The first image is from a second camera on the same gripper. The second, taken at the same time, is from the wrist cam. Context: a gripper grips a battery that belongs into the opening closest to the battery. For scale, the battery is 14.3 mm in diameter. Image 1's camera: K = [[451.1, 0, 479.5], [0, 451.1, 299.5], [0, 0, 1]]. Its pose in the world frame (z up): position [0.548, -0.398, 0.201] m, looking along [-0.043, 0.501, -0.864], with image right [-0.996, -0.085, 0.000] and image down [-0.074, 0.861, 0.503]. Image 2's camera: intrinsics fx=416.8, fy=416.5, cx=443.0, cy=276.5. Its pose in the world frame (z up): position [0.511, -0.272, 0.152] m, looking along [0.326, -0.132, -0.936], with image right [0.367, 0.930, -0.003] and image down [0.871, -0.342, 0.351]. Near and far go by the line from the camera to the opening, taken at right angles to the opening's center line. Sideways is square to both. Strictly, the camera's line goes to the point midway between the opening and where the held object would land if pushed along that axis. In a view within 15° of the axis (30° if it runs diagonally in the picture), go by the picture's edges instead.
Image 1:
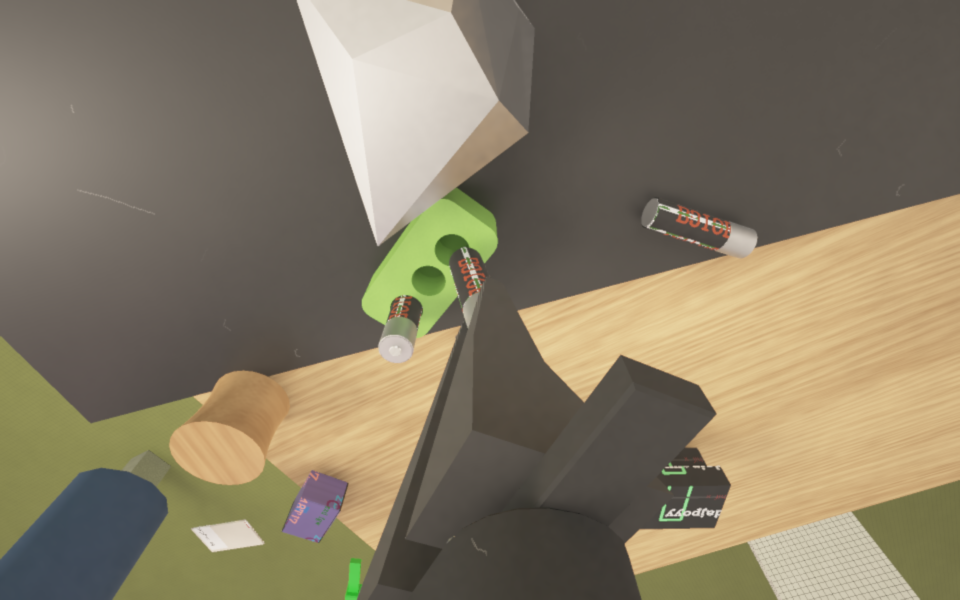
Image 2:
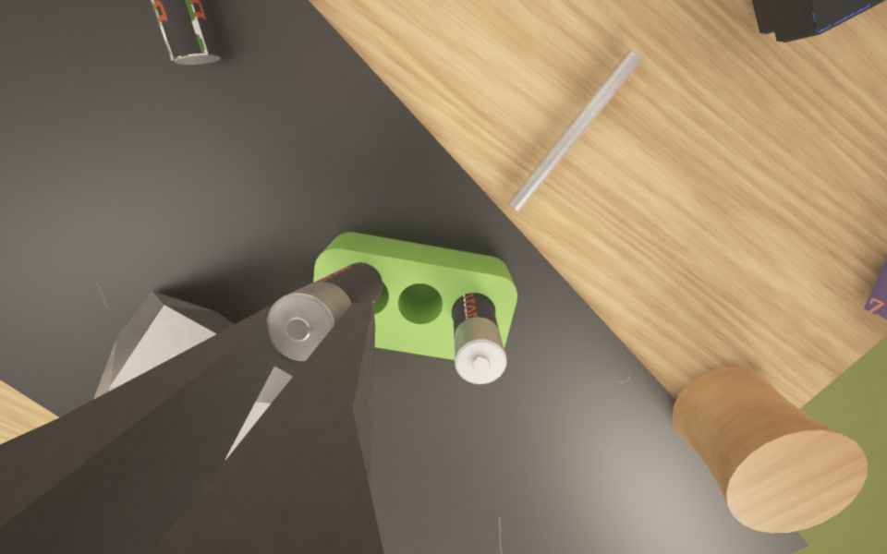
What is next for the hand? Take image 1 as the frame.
Swing the battery's back end 12 degrees left, pivoting on its tip. Shift the battery 6.1 mm left and 2.0 mm to the near side. Then slide it straight in.
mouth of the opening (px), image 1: (452, 250)
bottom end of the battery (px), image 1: (465, 262)
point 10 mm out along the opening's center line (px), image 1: (451, 260)
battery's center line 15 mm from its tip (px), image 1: (471, 279)
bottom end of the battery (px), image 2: (361, 284)
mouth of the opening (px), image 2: (366, 295)
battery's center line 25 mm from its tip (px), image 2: (337, 301)
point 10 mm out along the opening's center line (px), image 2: (360, 307)
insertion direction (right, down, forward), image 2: [0.00, -0.35, 0.94]
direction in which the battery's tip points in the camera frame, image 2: [0.05, -0.16, 0.99]
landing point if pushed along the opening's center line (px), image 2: (364, 277)
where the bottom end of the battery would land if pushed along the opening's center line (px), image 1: (465, 256)
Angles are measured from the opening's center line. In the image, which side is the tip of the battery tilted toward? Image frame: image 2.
Right
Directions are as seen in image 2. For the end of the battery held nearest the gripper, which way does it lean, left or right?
left
